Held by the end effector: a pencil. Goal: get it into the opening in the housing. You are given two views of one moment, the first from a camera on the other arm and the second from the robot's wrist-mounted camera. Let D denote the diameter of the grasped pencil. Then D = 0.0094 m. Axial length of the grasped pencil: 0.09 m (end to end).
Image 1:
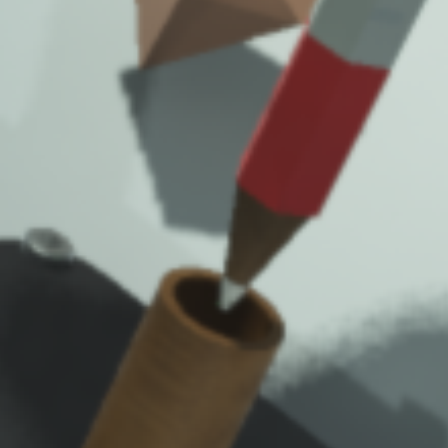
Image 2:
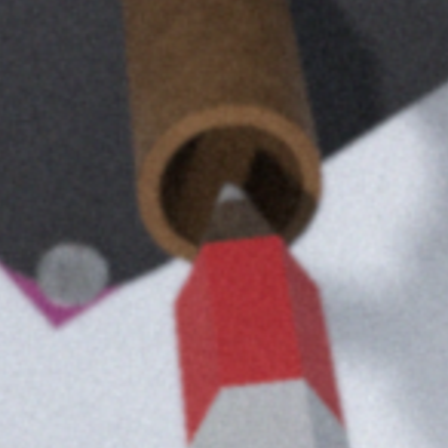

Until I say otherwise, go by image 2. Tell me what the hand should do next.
It's lined up and straight, so guide it straight in.
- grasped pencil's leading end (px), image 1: [223, 306]
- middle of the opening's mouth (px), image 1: [223, 308]
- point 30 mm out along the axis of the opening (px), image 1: [353, 38]
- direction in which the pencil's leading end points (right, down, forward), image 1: [-0.39, 0.78, 0.49]
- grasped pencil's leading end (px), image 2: [230, 191]
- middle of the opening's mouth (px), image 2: [230, 190]
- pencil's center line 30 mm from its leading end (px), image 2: [267, 445]
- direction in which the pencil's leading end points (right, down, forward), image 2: [-0.01, -0.65, 0.76]
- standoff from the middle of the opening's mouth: 0 mm
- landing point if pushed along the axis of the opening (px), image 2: [230, 189]
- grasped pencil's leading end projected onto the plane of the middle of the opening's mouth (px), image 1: [222, 307]
